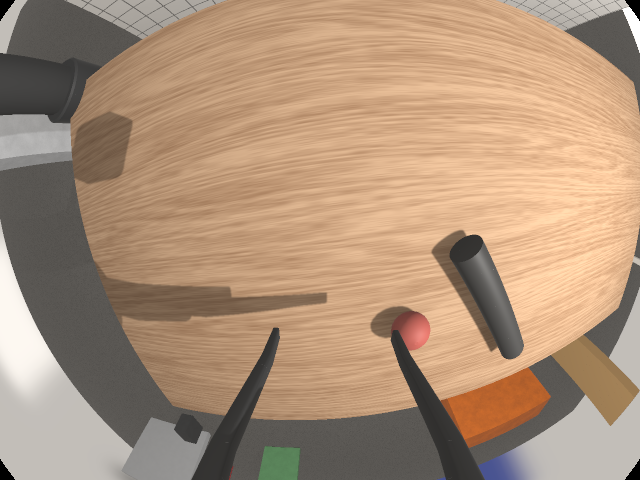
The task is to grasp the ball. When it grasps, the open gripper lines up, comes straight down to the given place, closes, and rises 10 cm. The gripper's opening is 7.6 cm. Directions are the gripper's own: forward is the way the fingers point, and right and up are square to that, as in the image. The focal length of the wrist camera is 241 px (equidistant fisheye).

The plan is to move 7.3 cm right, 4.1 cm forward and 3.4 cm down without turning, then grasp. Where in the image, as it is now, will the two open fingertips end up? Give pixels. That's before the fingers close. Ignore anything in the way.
(371, 336) and (447, 331)

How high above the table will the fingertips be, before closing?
2.2 cm

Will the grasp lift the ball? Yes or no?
Yes

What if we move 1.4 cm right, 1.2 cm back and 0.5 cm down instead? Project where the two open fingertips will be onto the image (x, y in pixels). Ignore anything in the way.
(299, 351) and (414, 350)

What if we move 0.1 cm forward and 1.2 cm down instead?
(280, 345) and (388, 347)

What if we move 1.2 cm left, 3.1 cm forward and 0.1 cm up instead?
(271, 306) and (368, 309)

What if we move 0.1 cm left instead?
(278, 333) and (390, 335)
